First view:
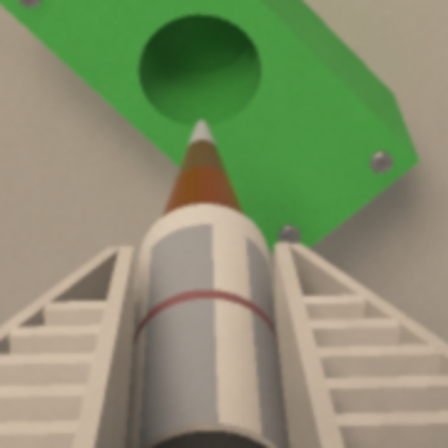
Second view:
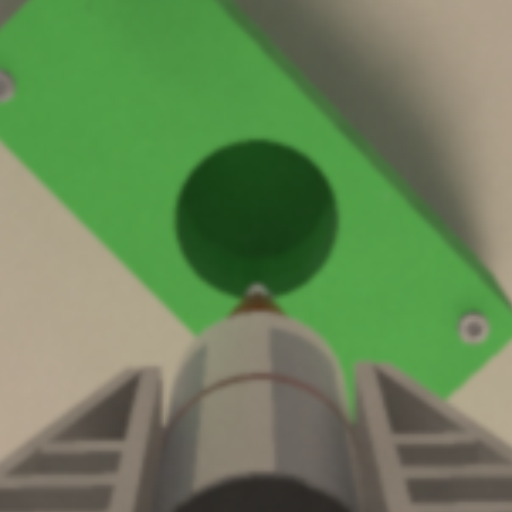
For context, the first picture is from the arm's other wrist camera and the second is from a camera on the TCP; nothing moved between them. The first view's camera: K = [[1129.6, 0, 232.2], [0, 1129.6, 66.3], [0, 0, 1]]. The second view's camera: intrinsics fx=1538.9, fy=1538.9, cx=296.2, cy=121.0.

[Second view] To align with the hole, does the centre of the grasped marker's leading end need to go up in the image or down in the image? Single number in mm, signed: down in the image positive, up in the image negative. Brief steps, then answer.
Leading end at [257, 291], hole at [256, 220]
Gap along the axis ≈ 28.1 mm
Pushed straight in, it lands at [256, 239]
Its miss has a component of 19.2 px down in the image
Scale that way ≈ 6.93 px/mm
Offset = 19.2 / 6.93 = 2.8 mm
So: -2.8
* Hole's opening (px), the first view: [200, 71]
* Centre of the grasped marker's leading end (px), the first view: [201, 125]
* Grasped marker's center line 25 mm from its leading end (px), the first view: [203, 203]
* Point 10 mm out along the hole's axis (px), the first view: [200, 94]
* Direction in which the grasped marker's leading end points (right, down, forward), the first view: [-0.03, -0.40, 0.91]
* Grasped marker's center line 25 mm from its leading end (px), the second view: [257, 352]
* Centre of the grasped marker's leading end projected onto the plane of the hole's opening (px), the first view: [200, 58]
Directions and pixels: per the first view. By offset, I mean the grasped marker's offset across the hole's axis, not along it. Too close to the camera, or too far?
Too close.
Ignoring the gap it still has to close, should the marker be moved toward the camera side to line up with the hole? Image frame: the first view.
No
